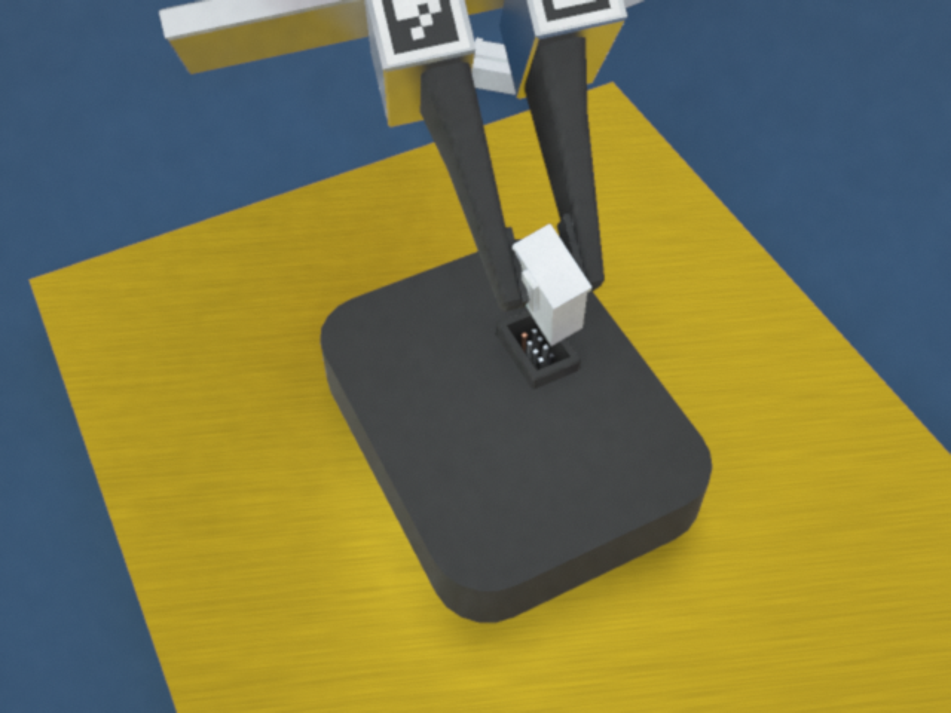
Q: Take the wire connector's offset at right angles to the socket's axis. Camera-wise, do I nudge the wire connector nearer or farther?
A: nearer
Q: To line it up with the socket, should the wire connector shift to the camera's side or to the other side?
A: the camera's side
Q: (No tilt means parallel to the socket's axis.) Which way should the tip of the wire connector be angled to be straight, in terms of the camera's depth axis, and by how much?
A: Toward the camera, 22°
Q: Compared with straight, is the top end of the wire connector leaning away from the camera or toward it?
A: Toward
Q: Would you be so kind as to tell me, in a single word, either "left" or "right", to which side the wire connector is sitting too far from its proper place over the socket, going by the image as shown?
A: right
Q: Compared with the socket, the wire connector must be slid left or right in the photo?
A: Left
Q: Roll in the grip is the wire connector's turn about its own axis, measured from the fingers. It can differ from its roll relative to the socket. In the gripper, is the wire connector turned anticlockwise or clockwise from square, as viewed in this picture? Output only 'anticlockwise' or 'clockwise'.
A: anticlockwise
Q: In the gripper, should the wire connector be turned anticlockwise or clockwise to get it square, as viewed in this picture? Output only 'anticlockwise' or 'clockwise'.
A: clockwise
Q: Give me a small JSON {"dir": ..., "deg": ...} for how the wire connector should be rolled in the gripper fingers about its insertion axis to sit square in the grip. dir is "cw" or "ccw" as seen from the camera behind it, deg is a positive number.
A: {"dir": "cw", "deg": 16}
